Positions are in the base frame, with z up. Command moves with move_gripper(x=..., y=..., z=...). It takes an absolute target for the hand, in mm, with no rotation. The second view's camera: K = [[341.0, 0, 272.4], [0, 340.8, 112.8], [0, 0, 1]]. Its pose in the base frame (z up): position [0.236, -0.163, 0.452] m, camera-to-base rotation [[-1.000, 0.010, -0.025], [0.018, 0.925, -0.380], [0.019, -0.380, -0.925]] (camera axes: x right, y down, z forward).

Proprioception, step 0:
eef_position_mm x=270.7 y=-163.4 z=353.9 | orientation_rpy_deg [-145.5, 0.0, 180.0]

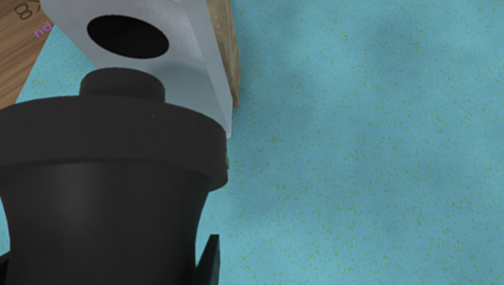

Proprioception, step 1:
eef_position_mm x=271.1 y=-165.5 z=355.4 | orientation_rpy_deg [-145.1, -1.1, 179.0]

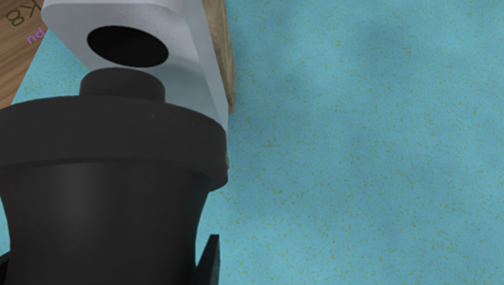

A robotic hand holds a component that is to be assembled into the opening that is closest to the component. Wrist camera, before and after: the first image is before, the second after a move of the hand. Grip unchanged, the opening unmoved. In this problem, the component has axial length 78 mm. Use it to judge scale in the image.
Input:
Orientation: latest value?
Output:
[-145.1, -1.1, 179.0]
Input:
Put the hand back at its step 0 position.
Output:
move_gripper(x=270.7, y=-163.4, z=353.9)
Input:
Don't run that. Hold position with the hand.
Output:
move_gripper(x=271.1, y=-165.5, z=355.4)
